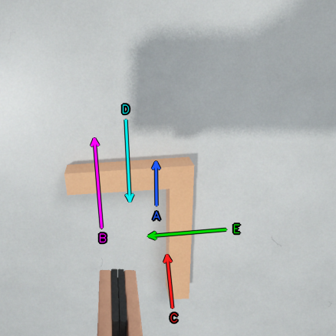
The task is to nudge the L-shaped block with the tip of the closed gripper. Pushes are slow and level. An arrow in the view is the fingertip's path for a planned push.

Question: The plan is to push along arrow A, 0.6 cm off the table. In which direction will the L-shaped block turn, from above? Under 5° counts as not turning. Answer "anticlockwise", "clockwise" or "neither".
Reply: neither

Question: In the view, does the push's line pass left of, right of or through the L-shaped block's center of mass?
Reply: Through it

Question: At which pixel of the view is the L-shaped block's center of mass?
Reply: [156, 212]

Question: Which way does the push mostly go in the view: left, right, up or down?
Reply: up
